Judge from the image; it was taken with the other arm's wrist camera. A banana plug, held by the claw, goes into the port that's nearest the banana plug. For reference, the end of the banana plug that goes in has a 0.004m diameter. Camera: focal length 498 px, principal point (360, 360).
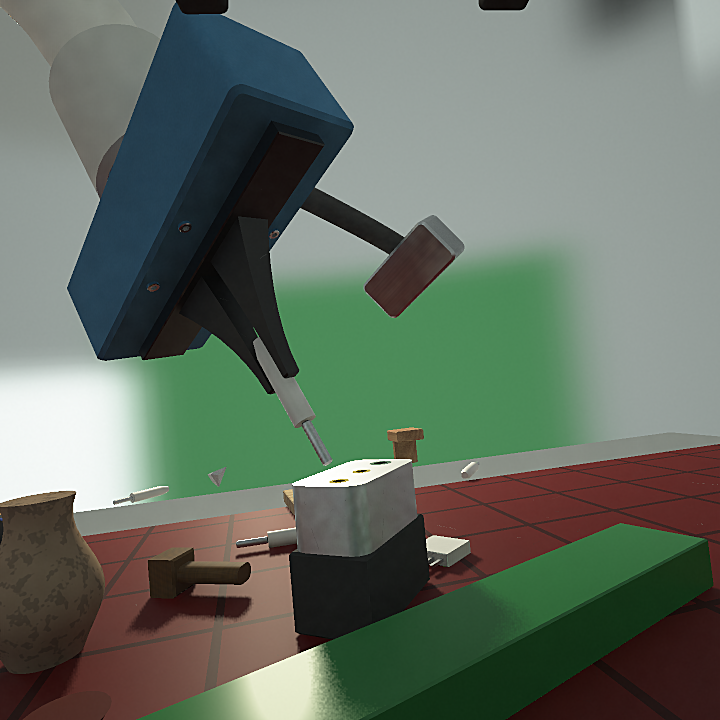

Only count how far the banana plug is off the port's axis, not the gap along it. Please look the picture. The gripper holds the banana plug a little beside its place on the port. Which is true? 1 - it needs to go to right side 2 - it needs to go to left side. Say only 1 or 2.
1

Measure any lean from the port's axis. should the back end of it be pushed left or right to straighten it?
right

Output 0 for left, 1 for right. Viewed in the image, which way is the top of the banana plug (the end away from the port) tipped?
0

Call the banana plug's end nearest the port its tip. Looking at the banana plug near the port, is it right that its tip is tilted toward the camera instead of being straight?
Yes
